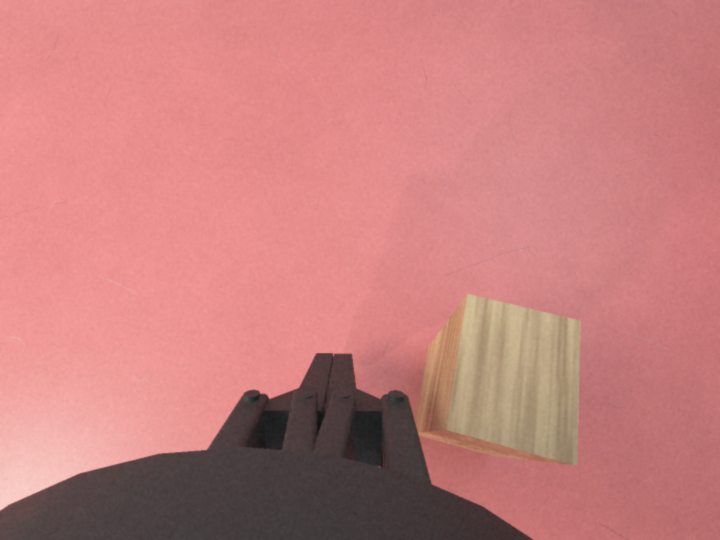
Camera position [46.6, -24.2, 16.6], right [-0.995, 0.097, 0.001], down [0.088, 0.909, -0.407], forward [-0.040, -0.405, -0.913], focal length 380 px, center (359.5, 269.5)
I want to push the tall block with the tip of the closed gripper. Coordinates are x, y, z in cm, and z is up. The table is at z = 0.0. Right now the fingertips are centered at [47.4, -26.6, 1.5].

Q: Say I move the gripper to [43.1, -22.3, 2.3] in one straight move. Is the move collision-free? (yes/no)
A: no

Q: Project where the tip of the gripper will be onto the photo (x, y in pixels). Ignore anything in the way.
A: [473, 492]

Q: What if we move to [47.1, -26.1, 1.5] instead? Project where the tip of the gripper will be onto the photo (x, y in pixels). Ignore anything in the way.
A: [341, 385]
